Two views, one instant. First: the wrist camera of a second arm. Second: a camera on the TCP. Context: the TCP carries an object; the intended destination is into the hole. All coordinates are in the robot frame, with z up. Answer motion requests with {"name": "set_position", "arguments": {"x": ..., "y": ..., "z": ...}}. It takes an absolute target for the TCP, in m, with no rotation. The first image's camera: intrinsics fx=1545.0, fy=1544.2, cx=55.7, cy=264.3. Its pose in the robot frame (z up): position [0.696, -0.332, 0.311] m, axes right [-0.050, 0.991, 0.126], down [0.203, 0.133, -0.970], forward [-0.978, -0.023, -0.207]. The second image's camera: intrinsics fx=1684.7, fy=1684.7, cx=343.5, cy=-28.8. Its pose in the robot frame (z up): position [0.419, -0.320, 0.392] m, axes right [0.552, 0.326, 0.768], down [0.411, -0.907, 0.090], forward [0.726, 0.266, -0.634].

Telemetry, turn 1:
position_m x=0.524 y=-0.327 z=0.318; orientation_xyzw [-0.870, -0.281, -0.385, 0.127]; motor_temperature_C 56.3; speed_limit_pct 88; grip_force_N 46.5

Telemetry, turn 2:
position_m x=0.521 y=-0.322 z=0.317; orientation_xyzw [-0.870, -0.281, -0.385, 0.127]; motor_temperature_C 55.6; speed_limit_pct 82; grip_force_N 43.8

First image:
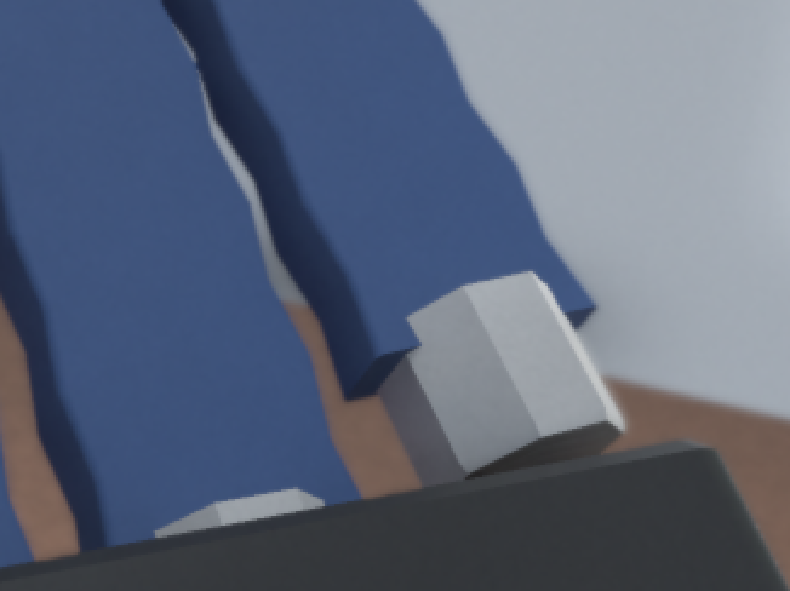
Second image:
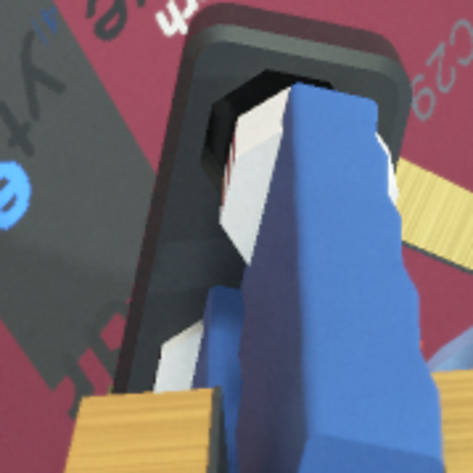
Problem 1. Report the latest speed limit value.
82%

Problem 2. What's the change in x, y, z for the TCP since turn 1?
x=-0.003 y=0.005 z=-0.001

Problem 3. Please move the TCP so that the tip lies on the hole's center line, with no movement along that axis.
{"name": "set_position", "arguments": {"x": 0.519, "y": -0.322, "z": 0.315}}

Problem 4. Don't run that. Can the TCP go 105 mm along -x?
{"name": "set_position", "arguments": {"x": 0.416, "y": -0.322, "z": 0.317}}
